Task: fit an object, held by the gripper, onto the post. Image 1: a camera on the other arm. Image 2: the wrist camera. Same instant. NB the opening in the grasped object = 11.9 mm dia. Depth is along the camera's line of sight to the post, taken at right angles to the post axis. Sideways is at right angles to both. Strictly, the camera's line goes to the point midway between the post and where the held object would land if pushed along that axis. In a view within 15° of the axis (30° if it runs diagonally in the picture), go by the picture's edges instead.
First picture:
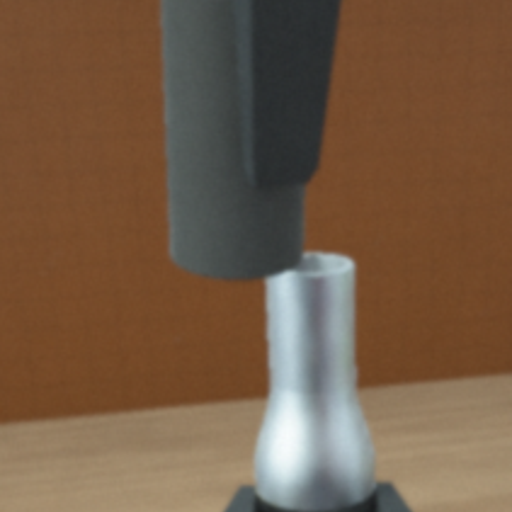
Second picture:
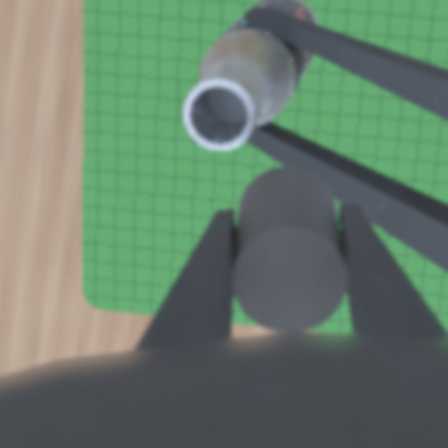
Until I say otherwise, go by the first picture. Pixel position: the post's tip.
(309, 263)
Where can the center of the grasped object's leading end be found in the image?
(237, 256)
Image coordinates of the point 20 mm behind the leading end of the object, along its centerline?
(236, 75)
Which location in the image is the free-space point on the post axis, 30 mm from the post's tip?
(302, 11)
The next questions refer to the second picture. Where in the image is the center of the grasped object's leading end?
(287, 213)
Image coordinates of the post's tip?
(218, 115)
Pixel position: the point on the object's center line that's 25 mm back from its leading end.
(289, 270)
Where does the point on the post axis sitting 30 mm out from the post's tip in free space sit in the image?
(178, 168)
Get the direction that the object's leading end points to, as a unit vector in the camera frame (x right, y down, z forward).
[0.00, -0.36, 0.93]
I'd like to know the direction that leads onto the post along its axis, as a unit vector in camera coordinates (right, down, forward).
[0.14, -0.35, 0.93]
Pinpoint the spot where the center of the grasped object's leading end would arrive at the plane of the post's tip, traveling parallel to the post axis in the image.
(290, 203)
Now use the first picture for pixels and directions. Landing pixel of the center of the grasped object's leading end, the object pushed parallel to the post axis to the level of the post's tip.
(239, 298)
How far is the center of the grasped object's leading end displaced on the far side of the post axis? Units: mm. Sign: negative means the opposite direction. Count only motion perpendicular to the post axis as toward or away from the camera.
-16
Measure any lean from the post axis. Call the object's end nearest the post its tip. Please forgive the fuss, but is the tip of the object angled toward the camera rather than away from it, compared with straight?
No
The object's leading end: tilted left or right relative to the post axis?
left
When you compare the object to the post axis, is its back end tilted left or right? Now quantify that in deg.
right, 3 degrees
